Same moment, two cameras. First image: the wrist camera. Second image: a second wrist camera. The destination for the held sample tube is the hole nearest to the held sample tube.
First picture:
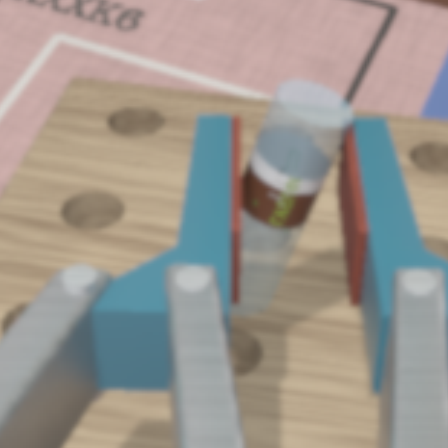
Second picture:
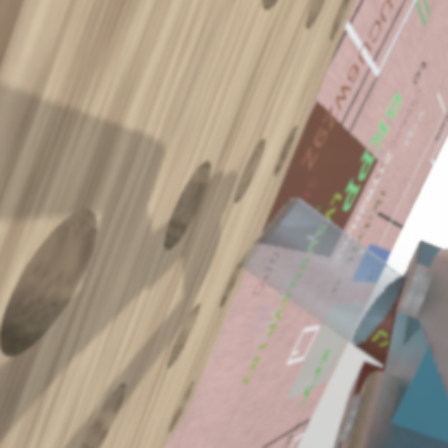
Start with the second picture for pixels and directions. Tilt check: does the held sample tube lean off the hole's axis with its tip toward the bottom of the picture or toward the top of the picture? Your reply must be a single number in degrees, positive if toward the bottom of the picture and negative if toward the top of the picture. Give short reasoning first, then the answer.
Tip at (266, 228)
20 mm back along its center line: (370, 303)
If it were straight, that would be at (388, 276)
The difference has a component of 32.7 px toward the bottom of the picture
At about 6.41 px/mm, that's 32.7 / 6.41 = 5.1 mm
Its back end leans asin(5.1 / 20) = 15° that way, so its tip points toward the top of the picture
So: -15
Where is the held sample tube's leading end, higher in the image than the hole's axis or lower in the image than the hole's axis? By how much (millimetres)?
Higher, 0.9 mm
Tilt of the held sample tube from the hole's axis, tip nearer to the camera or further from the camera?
Nearer
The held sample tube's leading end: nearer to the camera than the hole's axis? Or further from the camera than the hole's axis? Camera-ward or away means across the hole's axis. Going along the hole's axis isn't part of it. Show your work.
The second picture: tip at (266, 228), hole at (188, 205)
The first picture: tip at (234, 292), hole at (225, 351)
Let g be the gap along the axis, d the offset away from the second picture's camera, and s the offset downward in the second picture
s ≈ -0.9 mm
In the second picture it looks 11.3 mm out along the axis: 0.98 g + 0.21 d = 11.3
In the first picture it looks 10.9 mm out along the axis: 0.71 g + 0.63 d - 0.31 s = 10.9
Solving: g = 10.4 mm, d = 5.1 mm
So: Further
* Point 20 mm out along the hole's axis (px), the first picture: (227, 269)
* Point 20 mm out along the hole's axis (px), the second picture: (322, 256)
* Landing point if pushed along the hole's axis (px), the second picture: (198, 202)
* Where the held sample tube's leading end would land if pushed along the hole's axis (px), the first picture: (233, 334)
